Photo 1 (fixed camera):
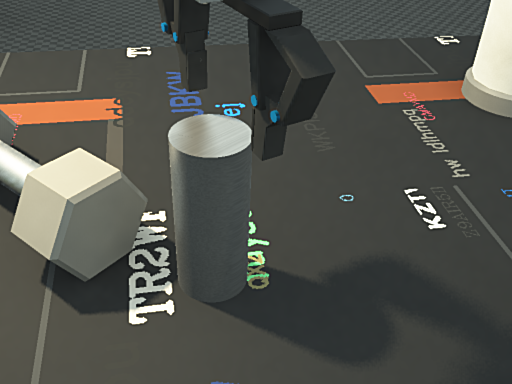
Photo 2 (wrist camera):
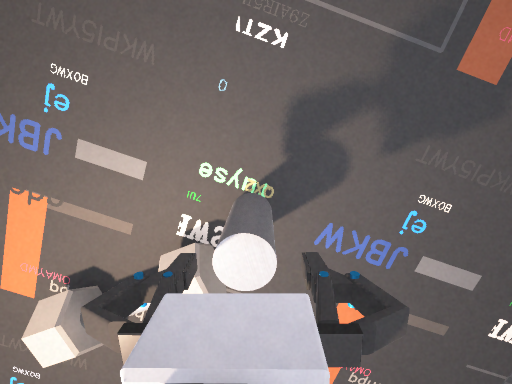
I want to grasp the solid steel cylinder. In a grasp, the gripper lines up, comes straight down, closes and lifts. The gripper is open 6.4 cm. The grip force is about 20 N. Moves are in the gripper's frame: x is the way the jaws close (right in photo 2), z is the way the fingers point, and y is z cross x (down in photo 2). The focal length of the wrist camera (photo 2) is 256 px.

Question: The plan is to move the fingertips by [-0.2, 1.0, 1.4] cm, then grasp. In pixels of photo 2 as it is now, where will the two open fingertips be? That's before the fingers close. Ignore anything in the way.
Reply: [200, 263] and [294, 263]

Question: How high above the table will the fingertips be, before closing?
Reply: 9.7 cm

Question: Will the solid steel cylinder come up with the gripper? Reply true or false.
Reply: true
